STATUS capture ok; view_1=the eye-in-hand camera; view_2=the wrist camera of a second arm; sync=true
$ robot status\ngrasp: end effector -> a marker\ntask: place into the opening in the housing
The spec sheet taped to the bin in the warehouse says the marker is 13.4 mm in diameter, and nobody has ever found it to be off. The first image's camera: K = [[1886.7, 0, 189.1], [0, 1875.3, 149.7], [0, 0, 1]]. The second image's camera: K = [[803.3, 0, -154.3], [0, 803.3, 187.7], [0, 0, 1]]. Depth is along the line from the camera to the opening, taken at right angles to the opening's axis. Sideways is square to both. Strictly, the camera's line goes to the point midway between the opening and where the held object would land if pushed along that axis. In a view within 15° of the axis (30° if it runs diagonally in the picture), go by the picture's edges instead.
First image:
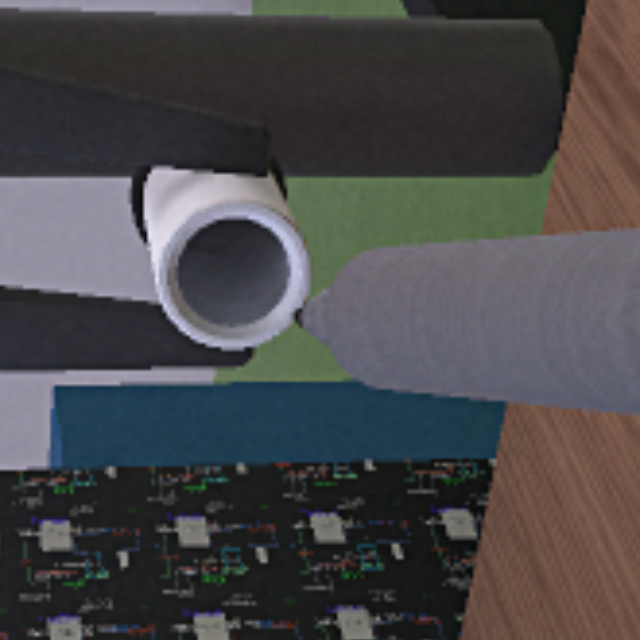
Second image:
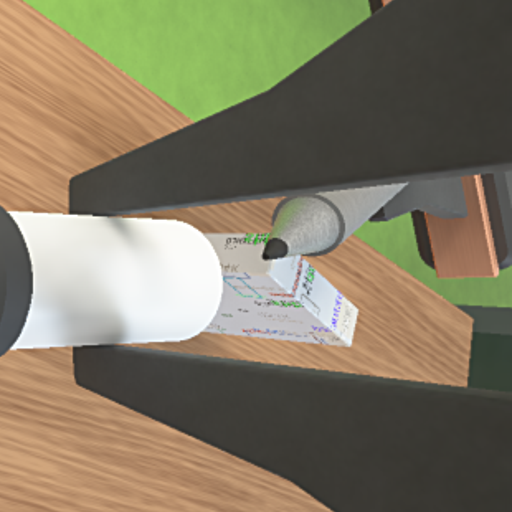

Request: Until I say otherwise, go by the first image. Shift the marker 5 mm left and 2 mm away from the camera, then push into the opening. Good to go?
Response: Not yet. Tilt the marker's rear end 19° left and 11° away from the camera, pivoting on its leading end. Then make that move, and push it straight in.
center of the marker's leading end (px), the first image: x=298, y=316
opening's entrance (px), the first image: x=234, y=275
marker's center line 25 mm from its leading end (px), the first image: x=395, y=317
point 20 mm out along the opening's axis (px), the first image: x=251, y=324
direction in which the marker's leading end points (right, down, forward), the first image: [-0.31, 0.08, 0.95]
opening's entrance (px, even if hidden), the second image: x=170, y=280
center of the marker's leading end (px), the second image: x=265, y=257
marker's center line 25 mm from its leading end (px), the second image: x=309, y=223
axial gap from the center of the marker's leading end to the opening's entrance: 30 mm
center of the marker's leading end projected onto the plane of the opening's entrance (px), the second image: x=150, y=254
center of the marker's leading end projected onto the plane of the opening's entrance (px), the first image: x=267, y=243

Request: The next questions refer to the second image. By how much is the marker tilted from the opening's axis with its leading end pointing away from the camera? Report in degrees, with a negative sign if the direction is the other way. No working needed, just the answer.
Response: -14

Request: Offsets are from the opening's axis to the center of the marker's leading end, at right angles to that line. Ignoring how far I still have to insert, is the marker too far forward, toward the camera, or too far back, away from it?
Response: It's too far back.

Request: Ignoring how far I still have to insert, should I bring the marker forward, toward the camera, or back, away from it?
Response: I should bring it forward.
